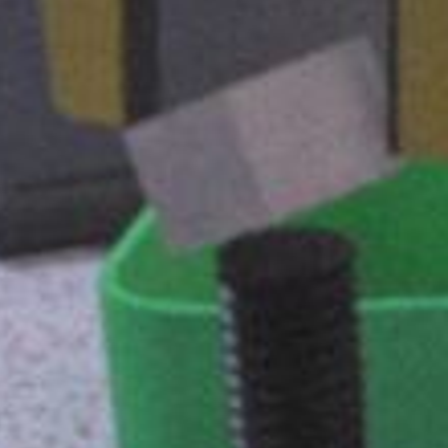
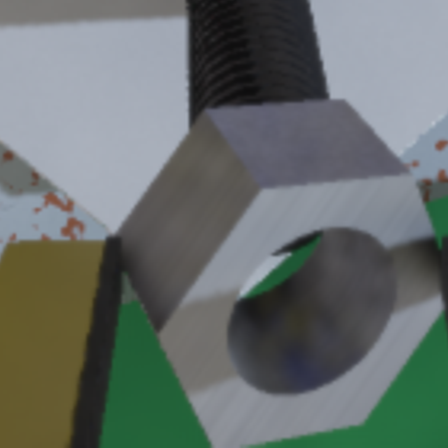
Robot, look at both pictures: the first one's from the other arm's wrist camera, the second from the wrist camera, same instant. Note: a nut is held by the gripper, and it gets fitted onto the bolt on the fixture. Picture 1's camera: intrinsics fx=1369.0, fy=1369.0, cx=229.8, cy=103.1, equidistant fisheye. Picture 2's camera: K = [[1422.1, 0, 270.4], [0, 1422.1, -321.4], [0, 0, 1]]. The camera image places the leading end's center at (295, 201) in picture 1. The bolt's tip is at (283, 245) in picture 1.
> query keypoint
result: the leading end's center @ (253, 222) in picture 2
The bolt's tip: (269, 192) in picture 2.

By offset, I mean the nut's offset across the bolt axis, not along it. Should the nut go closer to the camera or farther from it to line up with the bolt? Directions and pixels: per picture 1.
Farther
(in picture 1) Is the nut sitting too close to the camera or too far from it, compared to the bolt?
Too close
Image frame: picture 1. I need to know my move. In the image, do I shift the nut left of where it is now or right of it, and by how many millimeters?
Left of it, 1 mm
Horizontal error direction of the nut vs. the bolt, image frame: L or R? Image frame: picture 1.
R
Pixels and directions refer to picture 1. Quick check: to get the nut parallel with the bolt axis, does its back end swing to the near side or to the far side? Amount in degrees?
Near side, 10.6 deg
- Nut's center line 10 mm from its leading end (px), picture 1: (248, 84)
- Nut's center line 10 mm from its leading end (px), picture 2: (313, 310)
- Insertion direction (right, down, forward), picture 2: [-0.07, -0.24, 0.97]
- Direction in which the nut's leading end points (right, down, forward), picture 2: [-0.41, -0.25, 0.88]
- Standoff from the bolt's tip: 4 mm
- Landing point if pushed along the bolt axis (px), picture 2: (250, 191)
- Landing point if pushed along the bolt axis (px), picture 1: (298, 247)
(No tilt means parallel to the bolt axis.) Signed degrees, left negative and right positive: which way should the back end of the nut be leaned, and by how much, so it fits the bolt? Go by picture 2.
-19.8°
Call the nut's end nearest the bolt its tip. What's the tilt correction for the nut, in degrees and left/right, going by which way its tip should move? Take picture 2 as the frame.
19.8° right
